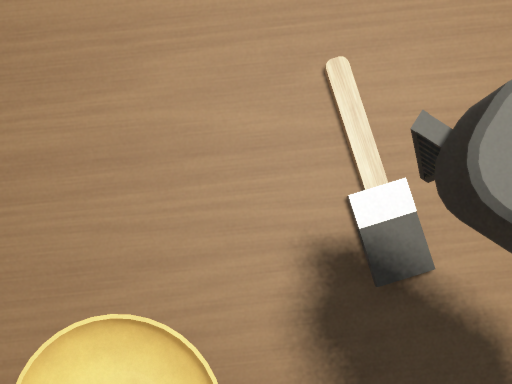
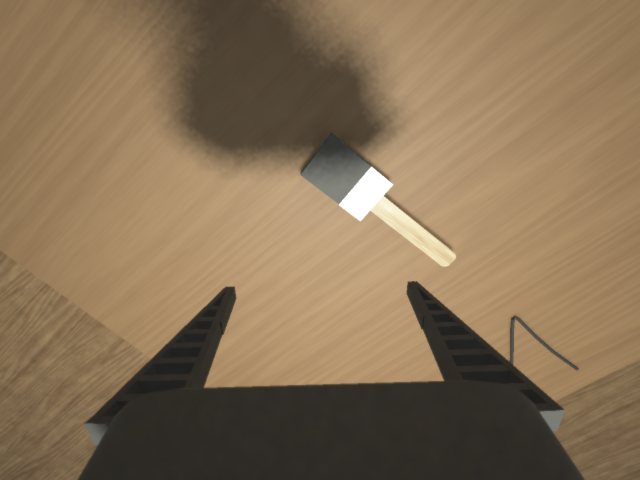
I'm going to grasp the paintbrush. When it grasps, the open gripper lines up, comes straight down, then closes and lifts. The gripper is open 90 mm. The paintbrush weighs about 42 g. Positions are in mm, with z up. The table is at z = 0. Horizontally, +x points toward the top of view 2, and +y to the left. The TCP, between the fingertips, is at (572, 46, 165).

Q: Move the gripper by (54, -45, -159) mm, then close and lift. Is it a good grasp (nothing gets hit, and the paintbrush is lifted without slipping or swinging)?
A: No.

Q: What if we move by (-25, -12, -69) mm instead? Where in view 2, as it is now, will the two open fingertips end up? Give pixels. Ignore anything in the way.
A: (275, 269) and (397, 265)

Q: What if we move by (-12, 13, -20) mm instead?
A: (223, 291) and (375, 287)
